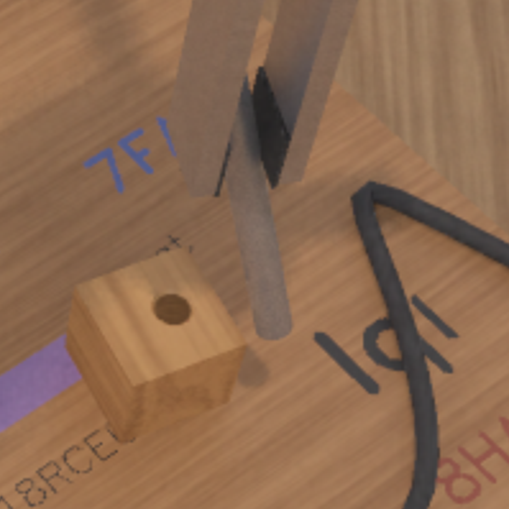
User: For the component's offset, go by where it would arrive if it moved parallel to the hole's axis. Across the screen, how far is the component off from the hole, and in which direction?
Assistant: 26.5 mm to the right
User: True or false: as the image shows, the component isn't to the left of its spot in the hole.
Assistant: True
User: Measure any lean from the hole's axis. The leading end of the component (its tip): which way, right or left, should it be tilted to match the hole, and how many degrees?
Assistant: Left, 20°
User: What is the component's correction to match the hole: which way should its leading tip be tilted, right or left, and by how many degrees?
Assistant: Left, 20 degrees
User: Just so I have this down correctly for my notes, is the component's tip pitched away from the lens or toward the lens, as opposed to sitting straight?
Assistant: Toward
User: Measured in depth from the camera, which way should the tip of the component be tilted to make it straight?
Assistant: Away from the camera
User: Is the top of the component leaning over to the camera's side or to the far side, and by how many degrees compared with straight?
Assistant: To the far side, 9 degrees.
